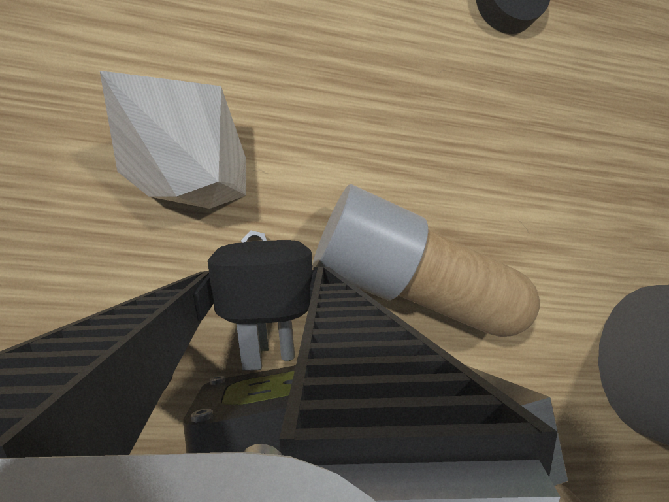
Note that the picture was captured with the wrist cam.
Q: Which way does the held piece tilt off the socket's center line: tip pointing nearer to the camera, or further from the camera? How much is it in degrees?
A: further, 18°

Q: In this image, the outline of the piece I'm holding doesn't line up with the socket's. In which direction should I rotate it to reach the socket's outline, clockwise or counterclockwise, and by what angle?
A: Counterclockwise, 14°.

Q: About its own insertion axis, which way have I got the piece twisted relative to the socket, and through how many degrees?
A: Clockwise, through 14 degrees.
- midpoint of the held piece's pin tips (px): (271, 359)
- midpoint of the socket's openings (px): (274, 384)
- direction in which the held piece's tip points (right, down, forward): [0.06, 0.97, 0.24]
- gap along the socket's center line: 8.6 mm
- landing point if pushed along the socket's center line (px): (274, 384)
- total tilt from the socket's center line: 18°
